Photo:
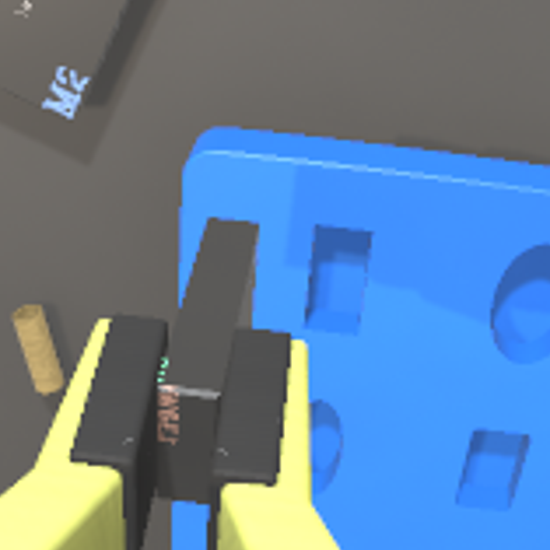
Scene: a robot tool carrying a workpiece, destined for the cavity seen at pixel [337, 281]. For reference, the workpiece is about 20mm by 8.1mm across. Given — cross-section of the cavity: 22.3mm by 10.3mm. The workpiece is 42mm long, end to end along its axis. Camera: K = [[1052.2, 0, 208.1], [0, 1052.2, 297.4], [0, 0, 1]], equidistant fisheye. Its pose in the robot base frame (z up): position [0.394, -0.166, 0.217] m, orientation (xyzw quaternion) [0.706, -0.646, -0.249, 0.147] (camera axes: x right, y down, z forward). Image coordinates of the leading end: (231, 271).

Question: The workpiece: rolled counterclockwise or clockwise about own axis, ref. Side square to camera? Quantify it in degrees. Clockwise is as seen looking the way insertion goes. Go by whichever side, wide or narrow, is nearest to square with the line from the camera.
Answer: Counterclockwise, 9 degrees

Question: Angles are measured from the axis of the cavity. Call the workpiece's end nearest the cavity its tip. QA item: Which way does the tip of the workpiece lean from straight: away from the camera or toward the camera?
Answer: The tip leans 2° toward the camera.

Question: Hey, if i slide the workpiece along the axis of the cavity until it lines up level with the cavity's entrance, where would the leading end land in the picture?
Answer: (247, 213)

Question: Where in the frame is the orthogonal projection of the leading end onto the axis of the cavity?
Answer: (329, 344)

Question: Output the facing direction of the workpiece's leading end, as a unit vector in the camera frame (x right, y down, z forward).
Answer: [0.16, -0.56, 0.81]

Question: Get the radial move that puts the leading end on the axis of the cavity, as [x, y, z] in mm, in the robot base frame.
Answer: [-11.7, -17.0, 0.0]

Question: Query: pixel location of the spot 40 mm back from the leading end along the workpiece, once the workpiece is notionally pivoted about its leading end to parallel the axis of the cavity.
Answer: (186, 430)

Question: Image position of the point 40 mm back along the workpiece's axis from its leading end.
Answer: (188, 440)

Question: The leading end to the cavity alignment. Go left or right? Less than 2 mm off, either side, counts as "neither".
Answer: Right

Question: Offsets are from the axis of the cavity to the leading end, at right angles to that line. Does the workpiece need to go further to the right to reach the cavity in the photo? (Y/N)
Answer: Y

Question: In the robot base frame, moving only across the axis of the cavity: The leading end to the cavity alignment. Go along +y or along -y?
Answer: -y

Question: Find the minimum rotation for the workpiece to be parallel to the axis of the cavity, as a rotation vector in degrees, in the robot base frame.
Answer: [-1, 2, 0]

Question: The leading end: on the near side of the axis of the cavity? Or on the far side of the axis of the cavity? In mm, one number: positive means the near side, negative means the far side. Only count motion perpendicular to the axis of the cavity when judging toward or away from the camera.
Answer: 10.2

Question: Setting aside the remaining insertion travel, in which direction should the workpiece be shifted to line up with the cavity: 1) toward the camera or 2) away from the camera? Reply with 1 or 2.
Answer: 2

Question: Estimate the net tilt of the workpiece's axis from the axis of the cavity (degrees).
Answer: 2 degrees
